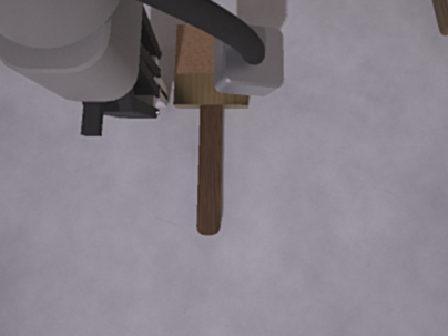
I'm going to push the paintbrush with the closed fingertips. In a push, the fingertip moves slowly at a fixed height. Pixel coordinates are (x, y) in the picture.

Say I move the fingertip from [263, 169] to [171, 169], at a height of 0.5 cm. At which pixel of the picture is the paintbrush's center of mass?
[211, 99]

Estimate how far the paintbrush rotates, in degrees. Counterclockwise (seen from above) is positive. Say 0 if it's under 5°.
-32
